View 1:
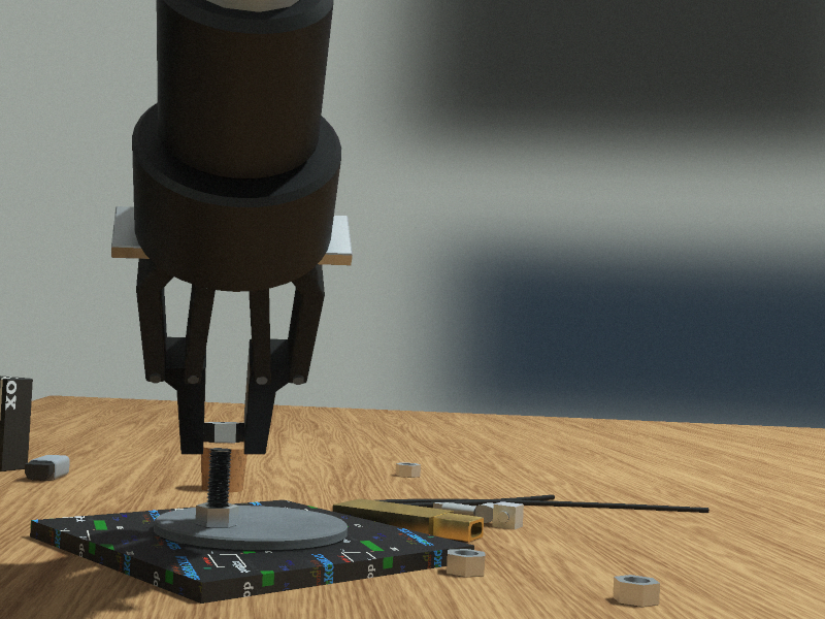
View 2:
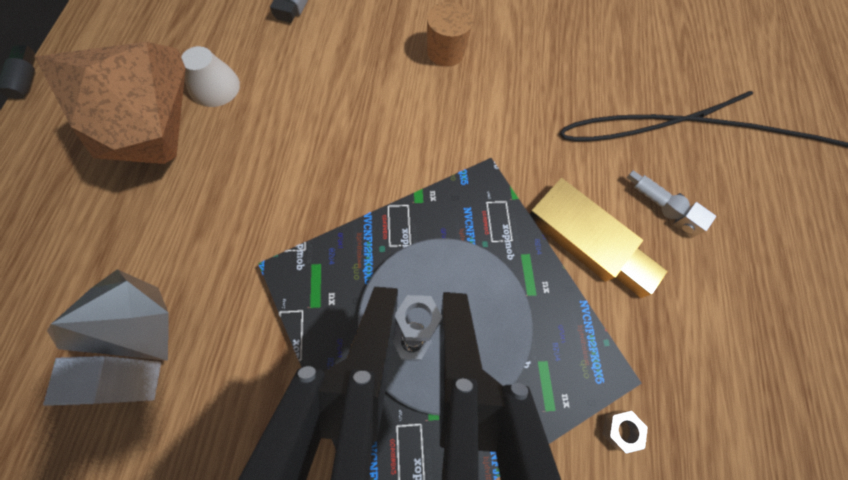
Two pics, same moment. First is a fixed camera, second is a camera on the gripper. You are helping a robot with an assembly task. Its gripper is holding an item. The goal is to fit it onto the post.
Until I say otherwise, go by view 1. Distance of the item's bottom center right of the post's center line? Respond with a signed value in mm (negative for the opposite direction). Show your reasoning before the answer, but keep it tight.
Bottom at (223, 441), post at (220, 449)
Gap along the axis ≈ 2.7 mm
Pushed straight on, it lands at (223, 447)
Its miss has a component of 2.7 px right
Scale that way ≈ 2.29 px/mm
Offset = 2.7 / 2.29 = 1.2 mm
Answer: 1.2

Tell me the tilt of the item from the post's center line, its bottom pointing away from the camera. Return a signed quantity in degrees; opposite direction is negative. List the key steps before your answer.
If it were straight, the item would be seen about 84° from end-on
It's seen about 87° from end-on
Its back end leans 87 - 84 = 3° away from the camera, so its bottom points toward the camera
Answer: -3

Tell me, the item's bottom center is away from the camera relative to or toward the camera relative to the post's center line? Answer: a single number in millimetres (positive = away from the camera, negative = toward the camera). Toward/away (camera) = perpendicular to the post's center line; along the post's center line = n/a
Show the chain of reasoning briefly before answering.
Bottom at (223, 441), post at (220, 449)
Gap along the axis ≈ 2.7 mm
Pushed straight on, it lands at (223, 447)
Its miss has a component of 1.3 px away from the camera
Scale that way ≈ 0.25 px/mm
Offset = 1.3 / 0.25 = 5.2 mm
Answer: 5.2

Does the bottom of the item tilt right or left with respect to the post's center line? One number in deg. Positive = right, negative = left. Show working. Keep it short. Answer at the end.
Bottom at (223, 441)
10 mm back along its center line: (224, 419)
If it were straight, that would be at (225, 419)
The difference has a component of 0.7 px left
At about 2.27 px/mm, that's 0.7 / 2.27 = 0.3 mm
Its back end leans asin(0.3 / 10) = 2° that way, so its bottom points right
Answer: 2
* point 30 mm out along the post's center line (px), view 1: (224, 380)
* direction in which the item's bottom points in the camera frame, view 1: [-0.01, 1.00, -0.06]
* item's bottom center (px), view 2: (418, 320)
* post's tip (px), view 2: (413, 334)
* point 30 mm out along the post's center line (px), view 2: (416, 323)
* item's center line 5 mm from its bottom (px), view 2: (418, 317)
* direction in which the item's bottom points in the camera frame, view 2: [-0.03, 0.39, 0.92]
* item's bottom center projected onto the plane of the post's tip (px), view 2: (417, 321)

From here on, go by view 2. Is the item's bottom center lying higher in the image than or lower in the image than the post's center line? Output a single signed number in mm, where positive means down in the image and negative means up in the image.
-5.1

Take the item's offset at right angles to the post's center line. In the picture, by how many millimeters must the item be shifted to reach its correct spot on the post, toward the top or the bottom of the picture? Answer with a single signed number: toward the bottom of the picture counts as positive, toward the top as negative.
+5.1 mm

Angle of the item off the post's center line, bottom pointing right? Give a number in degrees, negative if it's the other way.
2

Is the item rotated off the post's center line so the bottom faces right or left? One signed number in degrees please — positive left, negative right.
-2
